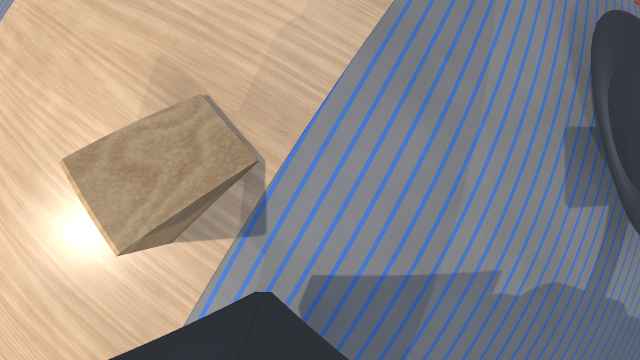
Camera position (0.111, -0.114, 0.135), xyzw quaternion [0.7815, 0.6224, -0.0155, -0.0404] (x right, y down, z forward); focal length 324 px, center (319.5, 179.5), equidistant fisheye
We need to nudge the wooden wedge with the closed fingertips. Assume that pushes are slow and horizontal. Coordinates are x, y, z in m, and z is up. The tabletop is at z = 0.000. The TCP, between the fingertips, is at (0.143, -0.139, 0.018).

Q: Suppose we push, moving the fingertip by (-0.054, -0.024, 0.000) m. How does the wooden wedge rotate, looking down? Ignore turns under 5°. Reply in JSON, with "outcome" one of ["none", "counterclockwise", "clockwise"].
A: {"outcome": "counterclockwise"}

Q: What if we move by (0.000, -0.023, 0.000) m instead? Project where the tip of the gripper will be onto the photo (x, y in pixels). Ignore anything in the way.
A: (209, 315)

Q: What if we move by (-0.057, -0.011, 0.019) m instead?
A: (185, 156)

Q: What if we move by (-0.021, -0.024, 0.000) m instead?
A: (193, 262)
